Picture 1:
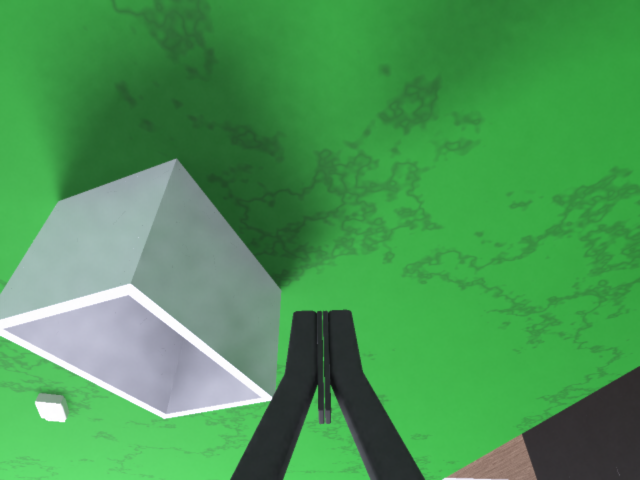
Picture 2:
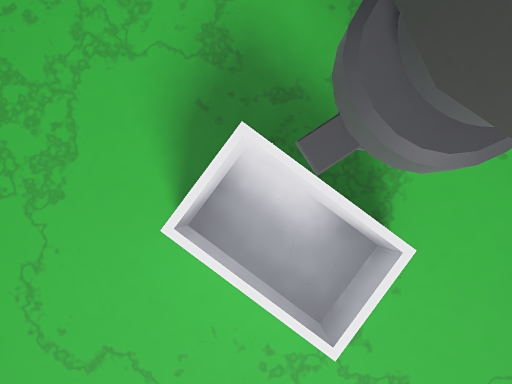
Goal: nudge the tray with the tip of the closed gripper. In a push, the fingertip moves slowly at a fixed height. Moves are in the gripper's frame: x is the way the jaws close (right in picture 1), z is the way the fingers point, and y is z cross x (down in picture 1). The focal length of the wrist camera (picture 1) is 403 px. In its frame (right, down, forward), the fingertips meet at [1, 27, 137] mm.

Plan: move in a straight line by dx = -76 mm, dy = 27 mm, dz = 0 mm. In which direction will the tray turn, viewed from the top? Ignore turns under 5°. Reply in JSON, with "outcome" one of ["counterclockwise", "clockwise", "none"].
{"outcome": "none"}
